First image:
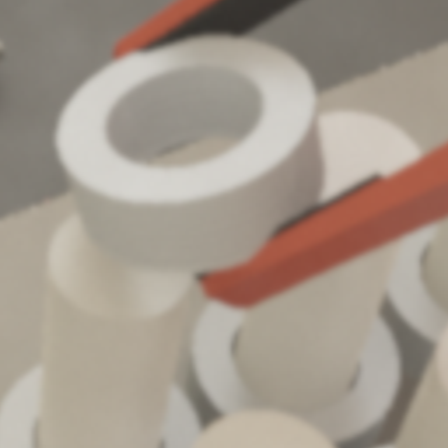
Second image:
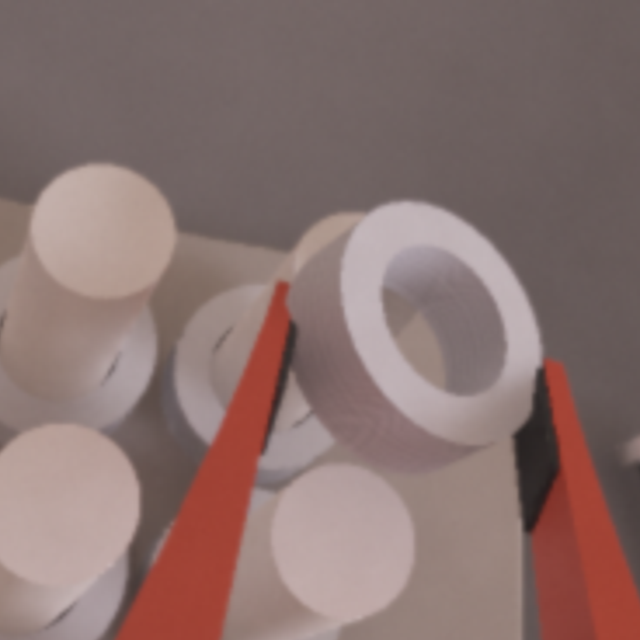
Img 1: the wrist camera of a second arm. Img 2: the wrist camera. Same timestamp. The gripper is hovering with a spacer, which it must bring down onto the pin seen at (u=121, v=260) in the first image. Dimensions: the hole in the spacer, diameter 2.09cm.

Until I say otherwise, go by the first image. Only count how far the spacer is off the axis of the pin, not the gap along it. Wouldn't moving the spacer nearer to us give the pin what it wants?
Yes

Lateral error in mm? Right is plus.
8.8 mm

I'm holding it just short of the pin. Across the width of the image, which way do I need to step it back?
To the left.

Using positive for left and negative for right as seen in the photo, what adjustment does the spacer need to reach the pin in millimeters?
+8.8 mm

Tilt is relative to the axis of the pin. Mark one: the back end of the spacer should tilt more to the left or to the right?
right

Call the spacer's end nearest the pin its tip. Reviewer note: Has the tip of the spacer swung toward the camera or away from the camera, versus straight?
The tip has swung 10° toward the camera.
